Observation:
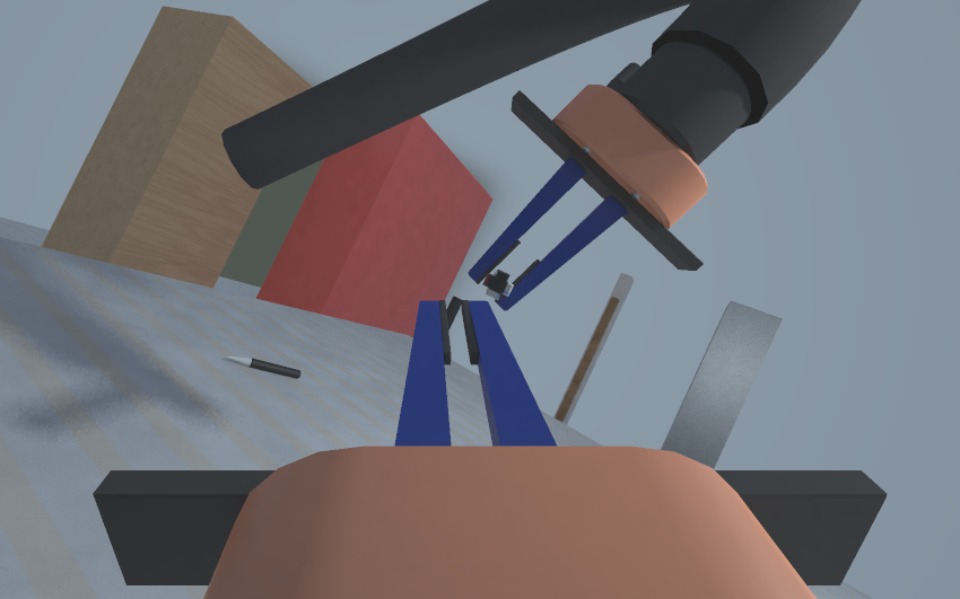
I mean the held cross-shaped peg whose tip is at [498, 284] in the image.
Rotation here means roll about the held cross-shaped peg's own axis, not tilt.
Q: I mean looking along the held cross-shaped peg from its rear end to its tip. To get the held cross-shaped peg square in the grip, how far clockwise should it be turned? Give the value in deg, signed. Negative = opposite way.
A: -20.2
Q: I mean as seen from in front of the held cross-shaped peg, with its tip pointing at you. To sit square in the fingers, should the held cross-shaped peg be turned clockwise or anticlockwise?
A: Clockwise
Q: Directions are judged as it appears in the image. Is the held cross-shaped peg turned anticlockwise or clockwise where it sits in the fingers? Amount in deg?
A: Anticlockwise, 20.2°
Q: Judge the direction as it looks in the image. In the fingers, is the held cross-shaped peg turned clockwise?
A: No
